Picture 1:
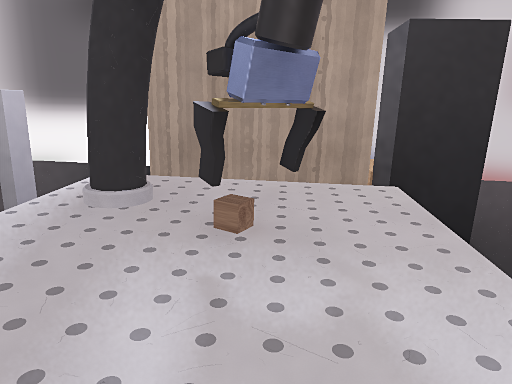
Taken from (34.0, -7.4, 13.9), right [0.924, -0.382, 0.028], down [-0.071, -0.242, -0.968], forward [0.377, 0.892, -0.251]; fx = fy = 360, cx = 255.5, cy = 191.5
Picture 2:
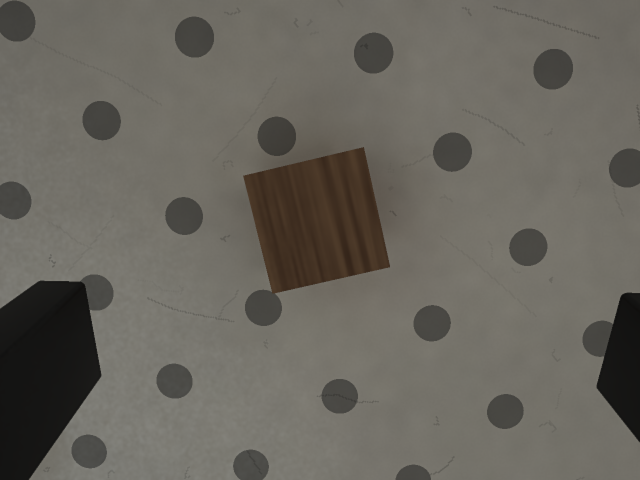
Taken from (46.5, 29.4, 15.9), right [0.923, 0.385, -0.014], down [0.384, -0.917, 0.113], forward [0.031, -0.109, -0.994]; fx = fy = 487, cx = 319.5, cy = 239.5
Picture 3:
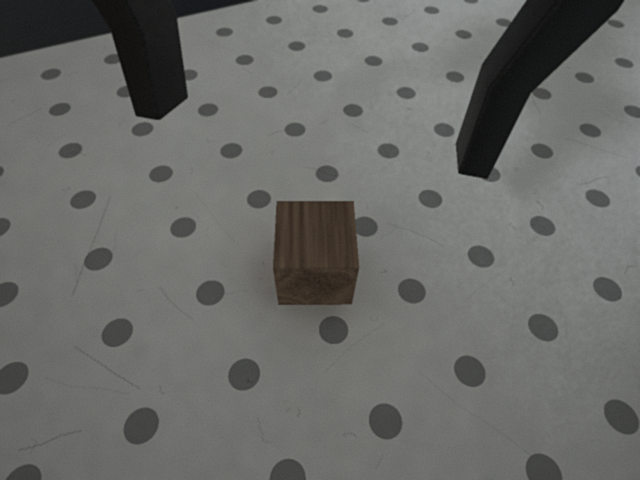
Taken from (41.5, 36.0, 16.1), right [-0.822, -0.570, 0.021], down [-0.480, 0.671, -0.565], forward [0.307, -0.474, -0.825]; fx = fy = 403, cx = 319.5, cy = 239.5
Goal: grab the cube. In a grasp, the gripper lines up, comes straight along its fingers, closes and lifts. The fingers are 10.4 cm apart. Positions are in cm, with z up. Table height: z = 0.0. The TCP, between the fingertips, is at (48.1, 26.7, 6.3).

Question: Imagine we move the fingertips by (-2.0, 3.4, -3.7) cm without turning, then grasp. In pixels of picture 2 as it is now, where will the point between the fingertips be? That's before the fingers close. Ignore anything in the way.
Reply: (323, 151)

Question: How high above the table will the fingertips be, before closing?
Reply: 2.6 cm

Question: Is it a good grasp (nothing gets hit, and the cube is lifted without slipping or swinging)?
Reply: Yes
